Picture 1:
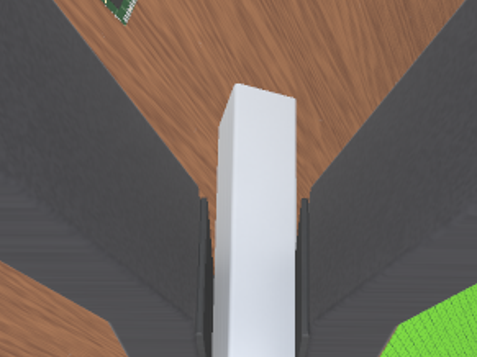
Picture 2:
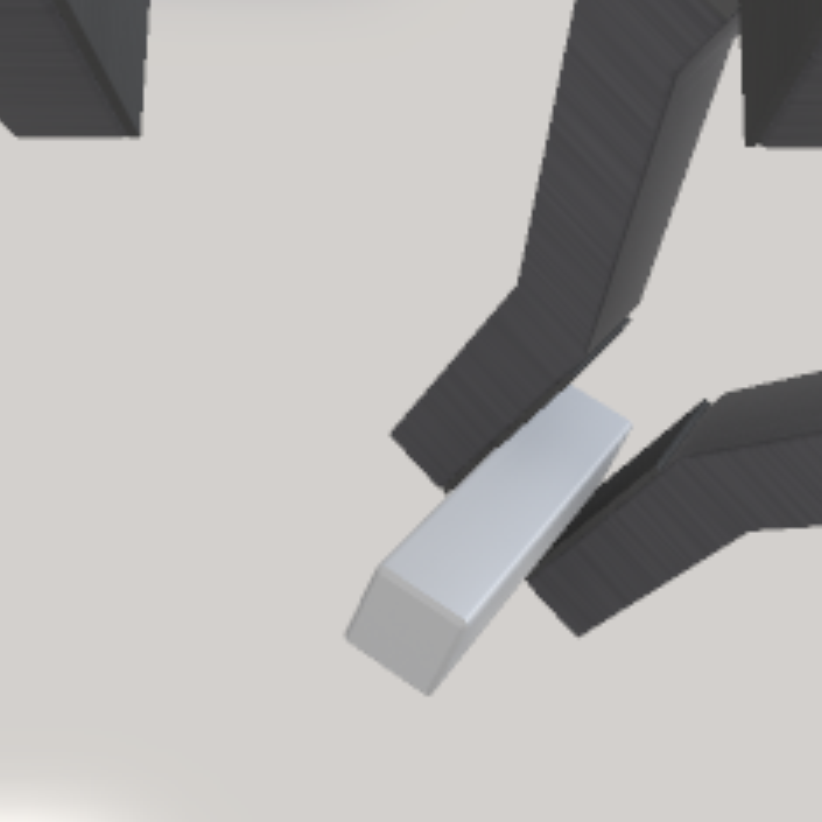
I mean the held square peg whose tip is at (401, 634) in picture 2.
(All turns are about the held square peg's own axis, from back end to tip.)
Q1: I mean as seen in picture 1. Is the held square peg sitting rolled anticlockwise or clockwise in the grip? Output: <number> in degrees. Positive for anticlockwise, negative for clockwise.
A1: -18
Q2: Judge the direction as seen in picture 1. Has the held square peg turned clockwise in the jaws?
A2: Yes
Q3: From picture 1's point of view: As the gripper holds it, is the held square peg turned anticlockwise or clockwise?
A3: Clockwise
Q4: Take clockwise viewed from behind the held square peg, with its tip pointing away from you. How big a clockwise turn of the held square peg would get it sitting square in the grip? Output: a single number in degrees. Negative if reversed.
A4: -18
